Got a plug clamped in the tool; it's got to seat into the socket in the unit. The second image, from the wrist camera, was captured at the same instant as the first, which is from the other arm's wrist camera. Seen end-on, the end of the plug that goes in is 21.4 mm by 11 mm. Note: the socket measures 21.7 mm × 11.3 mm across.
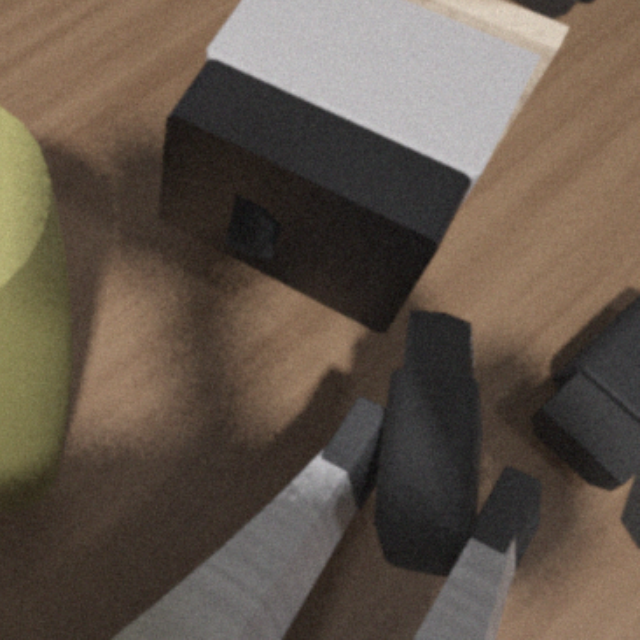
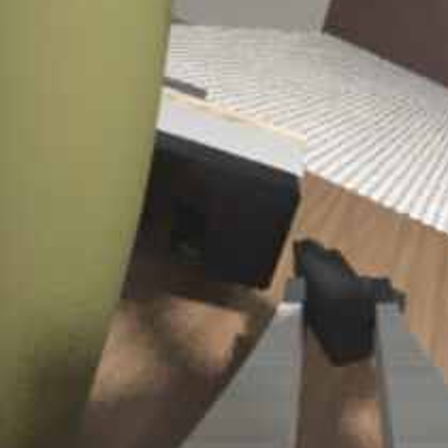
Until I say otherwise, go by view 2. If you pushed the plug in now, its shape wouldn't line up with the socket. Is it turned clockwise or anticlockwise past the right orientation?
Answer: It's turned anticlockwise past it.
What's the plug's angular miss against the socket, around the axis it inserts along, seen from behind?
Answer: 20.5 degrees counterclockwise
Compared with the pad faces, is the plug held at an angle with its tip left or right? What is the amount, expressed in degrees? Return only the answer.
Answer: 21.5° left
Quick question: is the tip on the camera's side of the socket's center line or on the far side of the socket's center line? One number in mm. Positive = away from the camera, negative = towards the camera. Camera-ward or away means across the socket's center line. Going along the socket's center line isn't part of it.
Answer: 3.9
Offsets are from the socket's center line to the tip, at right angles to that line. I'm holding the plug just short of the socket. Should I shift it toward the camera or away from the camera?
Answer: I should shift it toward the camera.
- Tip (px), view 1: [443, 339]
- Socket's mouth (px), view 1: [253, 230]
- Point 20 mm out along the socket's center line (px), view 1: [208, 302]
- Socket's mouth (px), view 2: [187, 232]
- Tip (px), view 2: [307, 263]
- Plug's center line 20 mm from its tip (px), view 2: [326, 293]
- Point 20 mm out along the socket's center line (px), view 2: [177, 260]
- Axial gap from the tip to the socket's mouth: 4.2 mm
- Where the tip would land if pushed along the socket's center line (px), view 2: [307, 257]
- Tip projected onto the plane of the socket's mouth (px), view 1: [451, 322]
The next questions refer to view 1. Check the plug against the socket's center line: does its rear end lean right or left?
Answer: Right
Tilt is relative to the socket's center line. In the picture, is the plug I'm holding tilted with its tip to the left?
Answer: Yes
